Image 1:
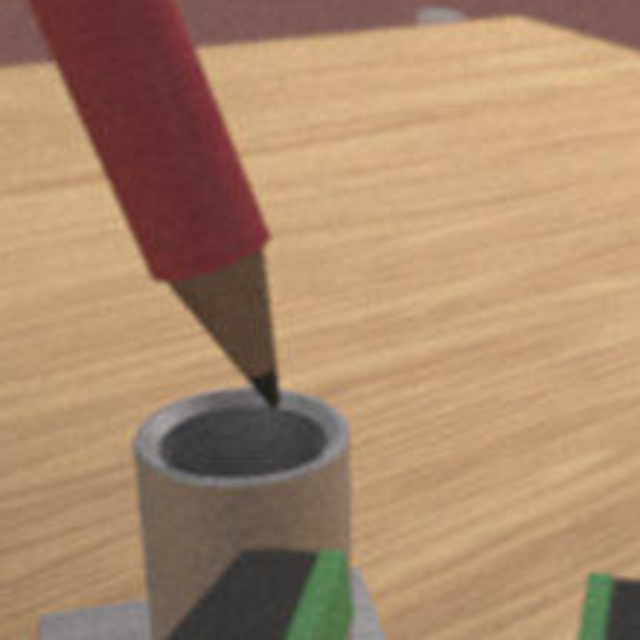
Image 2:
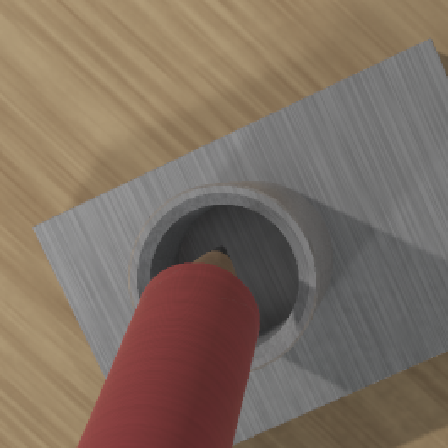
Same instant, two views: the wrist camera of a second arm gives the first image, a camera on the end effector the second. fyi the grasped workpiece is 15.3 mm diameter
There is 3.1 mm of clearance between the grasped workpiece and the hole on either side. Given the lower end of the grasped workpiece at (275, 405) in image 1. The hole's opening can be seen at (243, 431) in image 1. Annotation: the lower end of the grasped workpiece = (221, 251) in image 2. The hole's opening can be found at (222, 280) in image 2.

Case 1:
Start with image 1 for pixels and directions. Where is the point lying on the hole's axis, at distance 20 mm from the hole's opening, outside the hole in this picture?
(236, 291)

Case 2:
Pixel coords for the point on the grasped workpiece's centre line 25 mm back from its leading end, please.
(199, 228)

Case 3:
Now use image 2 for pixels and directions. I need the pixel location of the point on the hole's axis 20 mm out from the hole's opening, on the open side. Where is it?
(202, 293)

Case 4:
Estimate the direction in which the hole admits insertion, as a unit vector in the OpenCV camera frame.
[0.07, -0.18, 0.98]

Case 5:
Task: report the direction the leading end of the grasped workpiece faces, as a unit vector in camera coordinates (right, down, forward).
[0.07, -0.50, 0.86]

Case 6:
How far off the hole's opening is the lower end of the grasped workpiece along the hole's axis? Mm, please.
4.6 mm

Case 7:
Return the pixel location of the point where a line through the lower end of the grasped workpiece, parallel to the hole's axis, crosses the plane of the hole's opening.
(225, 249)

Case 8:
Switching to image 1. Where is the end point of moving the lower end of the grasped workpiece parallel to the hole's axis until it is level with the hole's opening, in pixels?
(276, 436)

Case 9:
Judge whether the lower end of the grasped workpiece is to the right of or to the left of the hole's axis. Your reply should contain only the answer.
Right

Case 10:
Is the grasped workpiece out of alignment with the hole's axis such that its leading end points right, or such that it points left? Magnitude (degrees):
19 degrees right

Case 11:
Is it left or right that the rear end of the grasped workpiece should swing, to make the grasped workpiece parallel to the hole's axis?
Right

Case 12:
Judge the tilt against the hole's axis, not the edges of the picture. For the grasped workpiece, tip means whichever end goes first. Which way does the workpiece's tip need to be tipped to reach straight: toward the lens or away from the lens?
Away from the lens, by 7°.

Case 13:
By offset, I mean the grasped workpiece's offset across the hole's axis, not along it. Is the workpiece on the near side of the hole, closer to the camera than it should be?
Yes

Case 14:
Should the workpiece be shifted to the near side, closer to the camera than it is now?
No

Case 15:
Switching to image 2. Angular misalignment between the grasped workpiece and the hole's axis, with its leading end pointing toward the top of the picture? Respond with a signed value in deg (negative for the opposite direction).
20

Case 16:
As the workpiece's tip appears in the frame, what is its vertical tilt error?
Tip tilted up

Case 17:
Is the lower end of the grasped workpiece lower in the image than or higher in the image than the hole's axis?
Higher

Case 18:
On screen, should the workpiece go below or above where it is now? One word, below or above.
below
